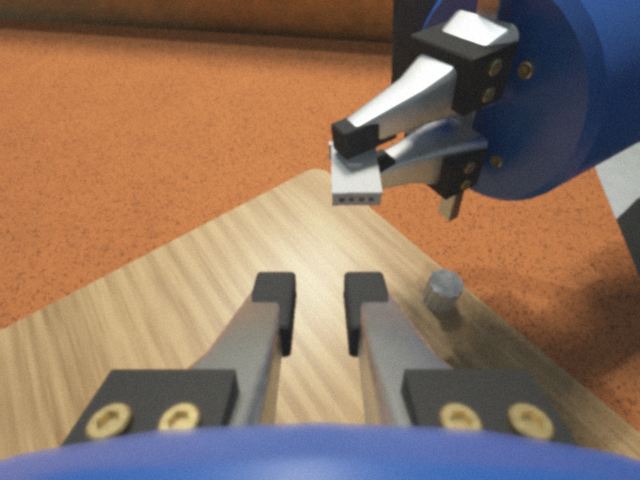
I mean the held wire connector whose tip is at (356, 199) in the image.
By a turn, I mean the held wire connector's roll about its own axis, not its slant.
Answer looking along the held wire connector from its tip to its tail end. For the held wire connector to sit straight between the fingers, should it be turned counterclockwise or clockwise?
Counterclockwise
